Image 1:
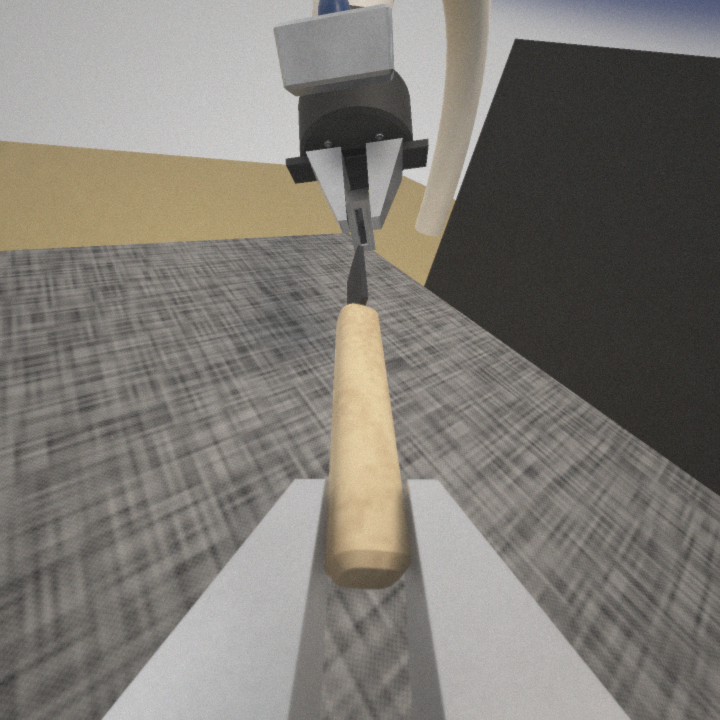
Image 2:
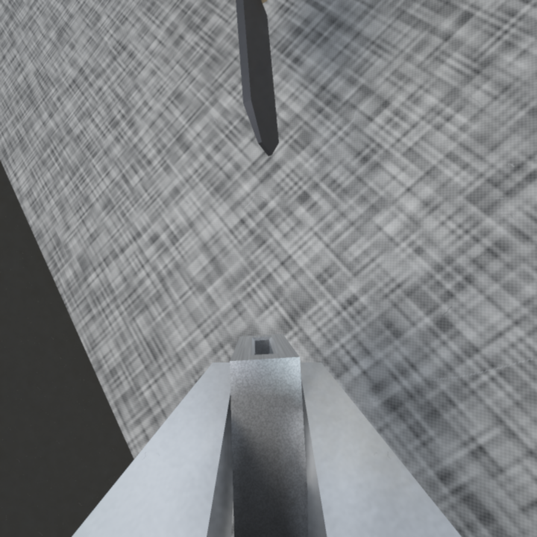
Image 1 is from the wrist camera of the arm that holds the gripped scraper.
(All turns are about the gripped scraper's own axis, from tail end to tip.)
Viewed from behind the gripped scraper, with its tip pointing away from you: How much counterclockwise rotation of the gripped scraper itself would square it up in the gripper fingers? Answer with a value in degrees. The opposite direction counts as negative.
18
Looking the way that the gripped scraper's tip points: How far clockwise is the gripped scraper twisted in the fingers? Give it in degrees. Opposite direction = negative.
18
